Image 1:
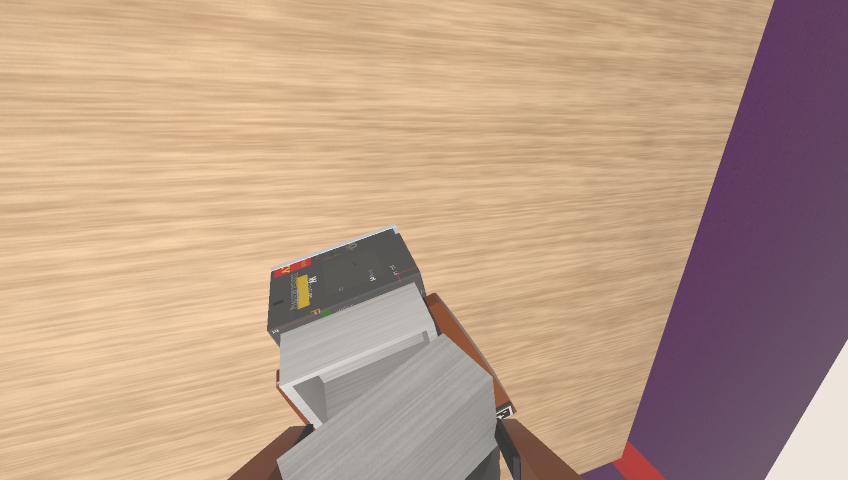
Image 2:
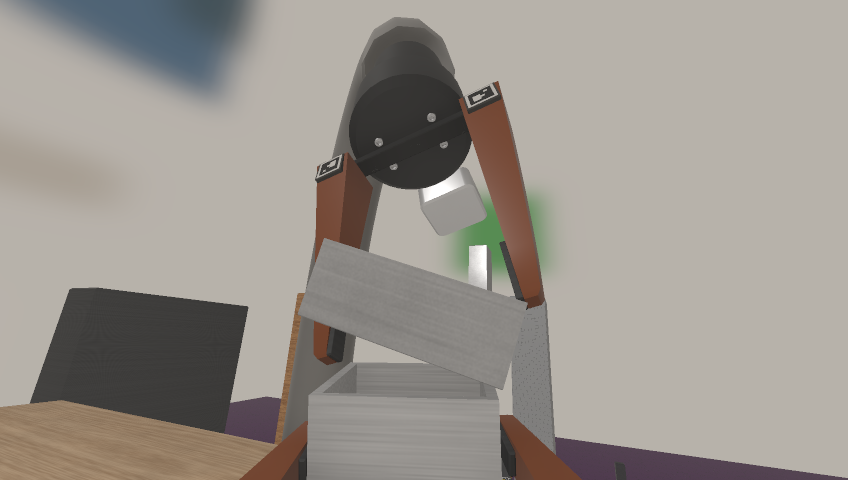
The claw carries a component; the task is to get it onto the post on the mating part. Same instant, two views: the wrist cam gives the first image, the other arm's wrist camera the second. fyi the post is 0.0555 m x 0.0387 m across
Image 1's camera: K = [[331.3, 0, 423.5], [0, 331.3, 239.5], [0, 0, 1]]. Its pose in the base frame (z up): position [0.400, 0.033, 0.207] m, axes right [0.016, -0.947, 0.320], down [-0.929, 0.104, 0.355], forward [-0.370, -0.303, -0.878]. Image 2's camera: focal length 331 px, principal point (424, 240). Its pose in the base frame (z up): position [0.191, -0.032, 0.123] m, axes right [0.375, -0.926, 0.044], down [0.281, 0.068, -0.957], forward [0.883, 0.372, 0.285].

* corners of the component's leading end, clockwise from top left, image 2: (297, 315), (350, 306), (491, 355), (502, 390)
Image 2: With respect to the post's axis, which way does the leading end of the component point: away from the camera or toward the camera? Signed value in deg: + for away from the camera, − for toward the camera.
+2
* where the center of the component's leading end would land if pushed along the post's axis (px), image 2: (408, 380)
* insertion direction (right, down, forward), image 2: [0.01, 0.99, -0.11]
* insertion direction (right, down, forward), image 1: [-0.32, -0.52, 0.79]
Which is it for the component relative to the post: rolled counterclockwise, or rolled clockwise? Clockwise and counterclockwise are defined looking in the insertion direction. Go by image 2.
clockwise
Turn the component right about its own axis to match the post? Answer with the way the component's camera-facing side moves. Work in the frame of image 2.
yes
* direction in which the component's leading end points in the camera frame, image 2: [-0.30, 0.95, -0.09]
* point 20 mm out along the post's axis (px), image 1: (387, 435)
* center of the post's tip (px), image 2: (410, 377)
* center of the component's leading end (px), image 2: (408, 338)
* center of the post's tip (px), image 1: (375, 383)
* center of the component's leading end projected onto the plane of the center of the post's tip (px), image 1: (377, 388)
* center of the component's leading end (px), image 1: (386, 422)
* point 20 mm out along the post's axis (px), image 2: (410, 318)
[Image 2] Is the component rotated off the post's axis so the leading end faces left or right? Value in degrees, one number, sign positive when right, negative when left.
-18
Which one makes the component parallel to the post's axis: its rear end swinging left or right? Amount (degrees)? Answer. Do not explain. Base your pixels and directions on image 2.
18° left
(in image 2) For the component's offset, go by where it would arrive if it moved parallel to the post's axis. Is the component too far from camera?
No
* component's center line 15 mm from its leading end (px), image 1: (410, 458)
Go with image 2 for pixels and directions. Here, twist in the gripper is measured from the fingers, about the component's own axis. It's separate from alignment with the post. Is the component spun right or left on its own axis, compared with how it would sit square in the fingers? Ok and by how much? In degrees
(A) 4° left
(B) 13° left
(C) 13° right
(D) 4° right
C
